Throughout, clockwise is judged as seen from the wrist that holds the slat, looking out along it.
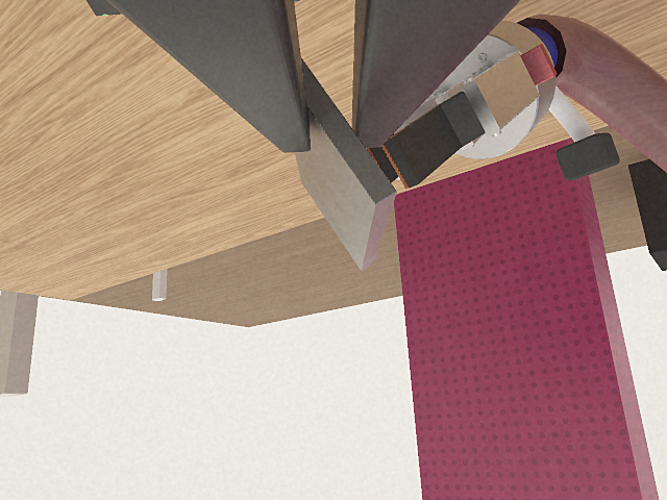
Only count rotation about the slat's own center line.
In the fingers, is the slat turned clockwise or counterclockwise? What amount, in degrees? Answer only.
counterclockwise, 30.0 degrees
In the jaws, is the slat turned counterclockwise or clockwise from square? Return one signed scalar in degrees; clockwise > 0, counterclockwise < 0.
-30.0
